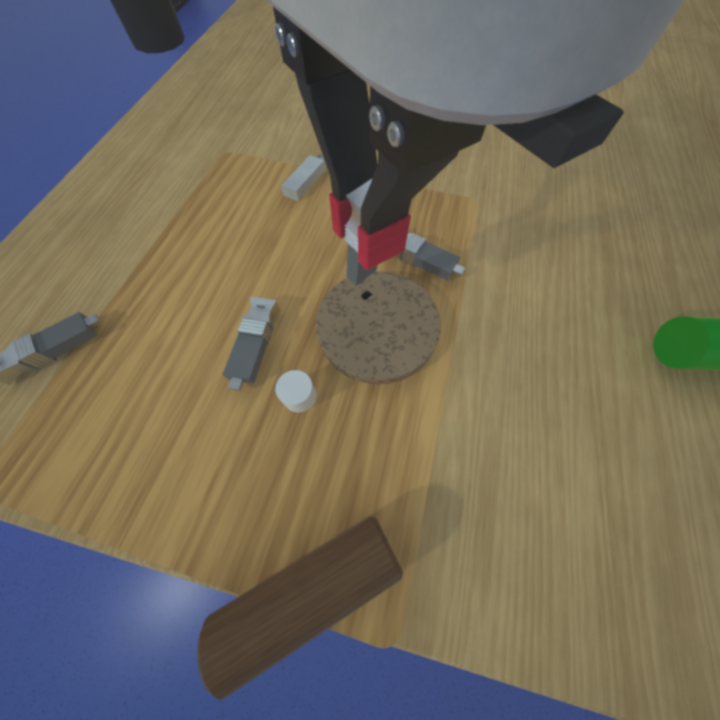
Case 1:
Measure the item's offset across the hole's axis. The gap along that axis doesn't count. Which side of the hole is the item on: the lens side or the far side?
the lens side
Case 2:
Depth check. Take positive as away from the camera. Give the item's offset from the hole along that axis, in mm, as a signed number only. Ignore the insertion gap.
-3.3
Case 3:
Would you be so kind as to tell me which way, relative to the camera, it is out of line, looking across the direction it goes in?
Toward the camera
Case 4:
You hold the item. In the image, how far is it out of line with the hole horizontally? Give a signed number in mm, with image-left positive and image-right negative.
+3.8 mm
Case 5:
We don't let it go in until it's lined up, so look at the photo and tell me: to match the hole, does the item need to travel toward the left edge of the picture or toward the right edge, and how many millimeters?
Toward the right edge, 3.8 mm
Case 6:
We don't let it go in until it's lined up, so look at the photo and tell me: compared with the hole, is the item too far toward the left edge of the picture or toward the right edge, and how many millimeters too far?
Toward the left edge, 3.8 mm
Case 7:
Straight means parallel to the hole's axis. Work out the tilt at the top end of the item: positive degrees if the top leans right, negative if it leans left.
+5°
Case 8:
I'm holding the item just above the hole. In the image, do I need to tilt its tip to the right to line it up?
Yes
